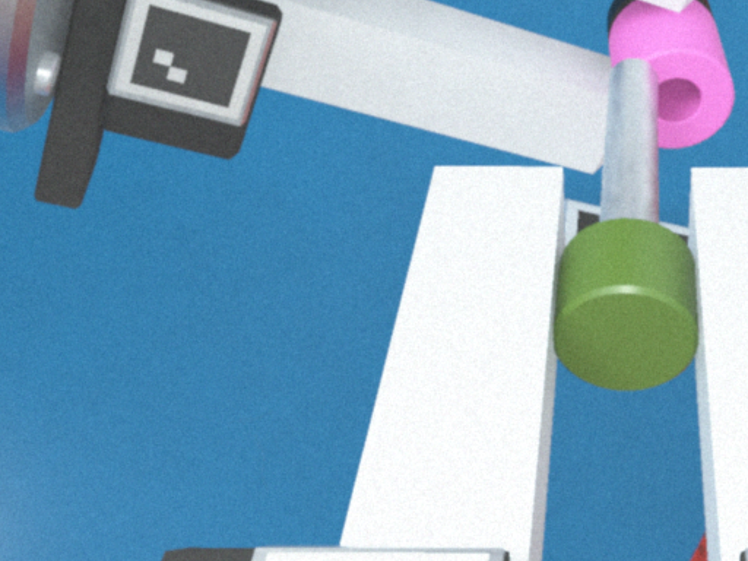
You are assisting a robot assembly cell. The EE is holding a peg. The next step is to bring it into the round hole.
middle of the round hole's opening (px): [675, 101]
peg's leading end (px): [633, 79]
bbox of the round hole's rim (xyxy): [650, 79, 701, 123]
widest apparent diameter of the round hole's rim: 52 px
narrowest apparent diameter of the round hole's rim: 43 px
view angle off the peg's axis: 32°
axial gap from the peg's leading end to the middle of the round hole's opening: 0.7 mm
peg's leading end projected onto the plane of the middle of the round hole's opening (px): [633, 76]
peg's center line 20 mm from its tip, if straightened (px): [647, 170]
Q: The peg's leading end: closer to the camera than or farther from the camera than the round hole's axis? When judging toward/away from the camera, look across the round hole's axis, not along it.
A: closer
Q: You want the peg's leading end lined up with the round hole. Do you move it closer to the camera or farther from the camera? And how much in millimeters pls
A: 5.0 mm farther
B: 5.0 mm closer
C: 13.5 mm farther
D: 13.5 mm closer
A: A
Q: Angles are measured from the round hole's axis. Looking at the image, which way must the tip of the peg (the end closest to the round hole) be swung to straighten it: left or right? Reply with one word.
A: left
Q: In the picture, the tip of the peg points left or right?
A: right
